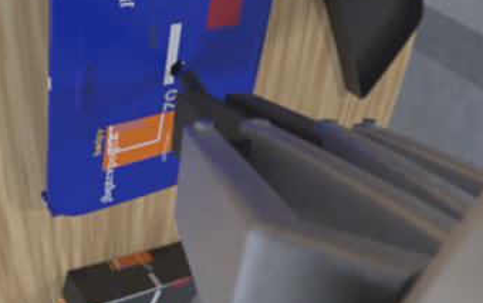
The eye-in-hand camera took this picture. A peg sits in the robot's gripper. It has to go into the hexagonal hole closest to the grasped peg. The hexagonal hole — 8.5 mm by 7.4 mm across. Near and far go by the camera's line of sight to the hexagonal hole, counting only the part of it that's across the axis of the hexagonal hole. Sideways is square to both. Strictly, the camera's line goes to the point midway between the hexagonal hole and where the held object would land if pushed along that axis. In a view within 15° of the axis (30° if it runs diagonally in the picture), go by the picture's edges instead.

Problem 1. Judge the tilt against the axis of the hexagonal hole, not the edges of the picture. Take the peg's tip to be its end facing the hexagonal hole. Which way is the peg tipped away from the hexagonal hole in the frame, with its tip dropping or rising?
rising
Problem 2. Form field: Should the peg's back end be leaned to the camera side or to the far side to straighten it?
The back end should be leaned 17° to the far side.
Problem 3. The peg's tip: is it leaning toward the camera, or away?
away
